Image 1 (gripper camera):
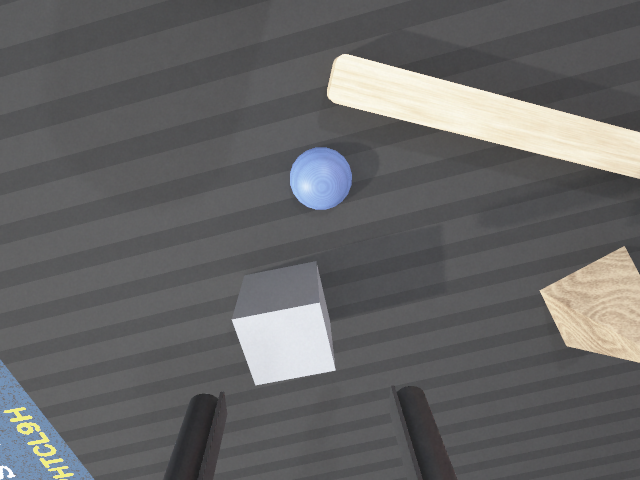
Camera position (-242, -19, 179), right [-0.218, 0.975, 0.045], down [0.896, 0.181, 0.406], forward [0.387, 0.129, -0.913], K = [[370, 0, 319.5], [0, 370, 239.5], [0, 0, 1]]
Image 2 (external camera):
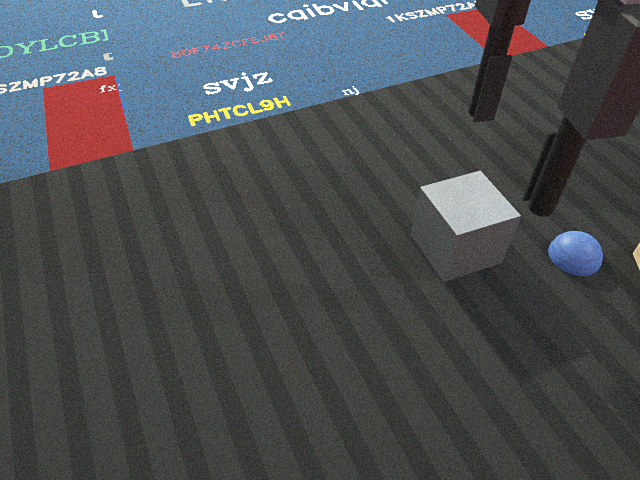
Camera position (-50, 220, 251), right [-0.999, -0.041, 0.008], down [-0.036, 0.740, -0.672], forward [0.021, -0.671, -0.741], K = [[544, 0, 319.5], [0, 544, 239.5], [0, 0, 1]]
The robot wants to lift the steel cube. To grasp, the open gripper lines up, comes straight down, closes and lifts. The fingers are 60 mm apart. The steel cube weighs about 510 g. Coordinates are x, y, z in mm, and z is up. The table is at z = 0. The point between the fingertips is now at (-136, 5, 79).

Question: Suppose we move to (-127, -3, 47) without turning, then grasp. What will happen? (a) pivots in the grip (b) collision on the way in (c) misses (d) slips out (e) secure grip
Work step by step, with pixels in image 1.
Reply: Open fingertips: (219, 358) and (353, 353)
Their height above the table: 47 mm
Way in: clear.
Between the pads: nothing. They close 7 mm short of it.
Answer: c
